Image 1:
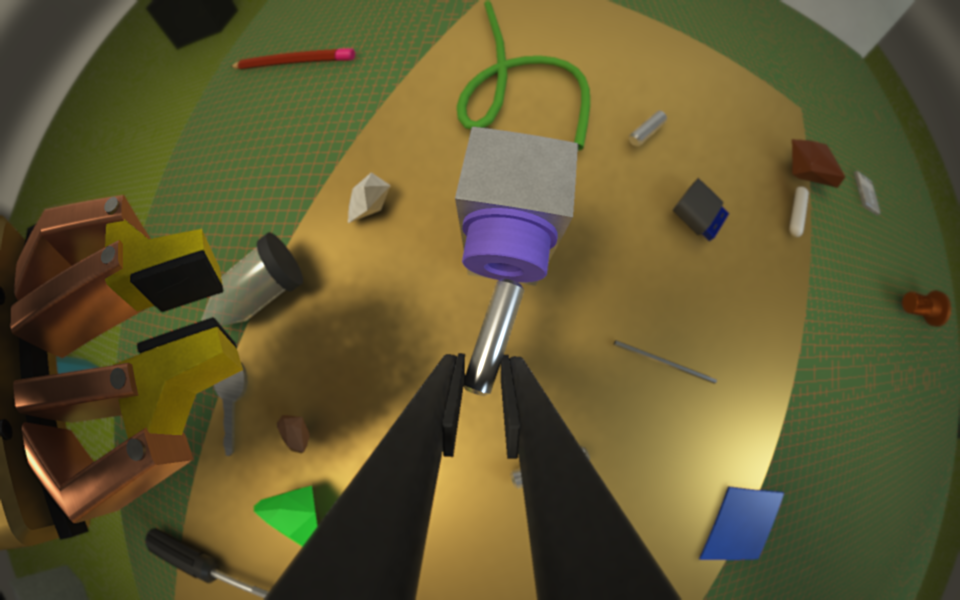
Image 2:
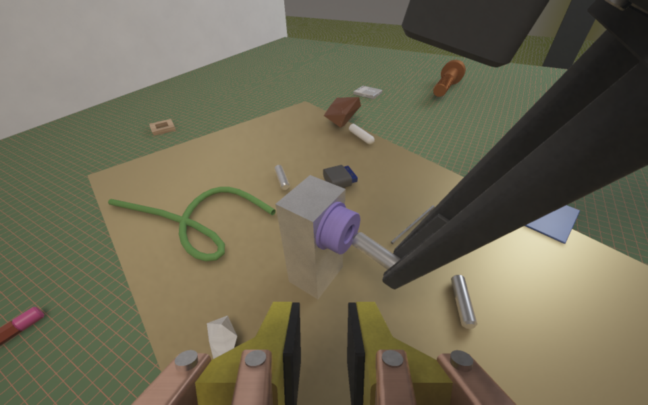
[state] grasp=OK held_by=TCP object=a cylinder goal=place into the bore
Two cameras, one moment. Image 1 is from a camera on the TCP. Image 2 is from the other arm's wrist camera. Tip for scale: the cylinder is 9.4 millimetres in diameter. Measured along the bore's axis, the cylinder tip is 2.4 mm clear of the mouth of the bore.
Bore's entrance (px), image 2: (349, 234)
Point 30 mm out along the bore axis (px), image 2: (397, 256)
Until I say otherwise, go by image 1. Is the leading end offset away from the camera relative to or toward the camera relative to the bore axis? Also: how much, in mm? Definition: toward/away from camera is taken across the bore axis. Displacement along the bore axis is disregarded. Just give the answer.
Away, 4.3 mm
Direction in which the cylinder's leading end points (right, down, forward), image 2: [-0.73, -0.49, 0.49]
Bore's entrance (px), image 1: (504, 269)
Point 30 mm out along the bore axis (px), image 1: (488, 367)
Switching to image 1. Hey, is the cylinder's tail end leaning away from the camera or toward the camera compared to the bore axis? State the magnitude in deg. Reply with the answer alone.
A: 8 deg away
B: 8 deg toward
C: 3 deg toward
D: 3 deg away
D
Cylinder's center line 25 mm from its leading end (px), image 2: (390, 262)
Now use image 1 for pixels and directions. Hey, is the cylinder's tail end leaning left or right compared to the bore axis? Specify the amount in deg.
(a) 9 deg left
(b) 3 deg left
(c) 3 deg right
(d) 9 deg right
a
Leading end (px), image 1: (511, 282)
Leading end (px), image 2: (355, 237)
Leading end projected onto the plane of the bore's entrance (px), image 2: (351, 235)
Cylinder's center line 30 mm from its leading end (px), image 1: (481, 372)
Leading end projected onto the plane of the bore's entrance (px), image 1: (512, 275)
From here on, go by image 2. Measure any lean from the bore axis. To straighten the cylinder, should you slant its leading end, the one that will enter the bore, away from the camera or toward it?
toward
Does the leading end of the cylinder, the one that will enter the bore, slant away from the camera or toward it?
away
